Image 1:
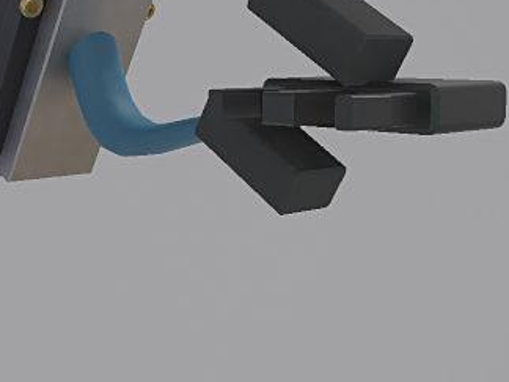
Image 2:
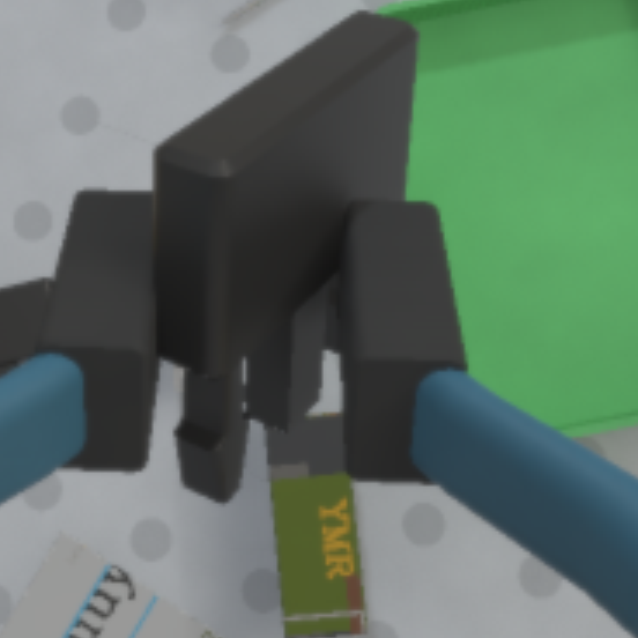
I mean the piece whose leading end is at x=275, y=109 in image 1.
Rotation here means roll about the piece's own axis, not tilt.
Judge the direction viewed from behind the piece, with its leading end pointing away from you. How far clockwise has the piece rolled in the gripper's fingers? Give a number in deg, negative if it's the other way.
30
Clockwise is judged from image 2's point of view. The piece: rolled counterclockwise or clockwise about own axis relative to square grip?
Clockwise
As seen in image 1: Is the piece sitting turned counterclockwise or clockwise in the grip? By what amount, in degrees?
Counterclockwise, 30 degrees
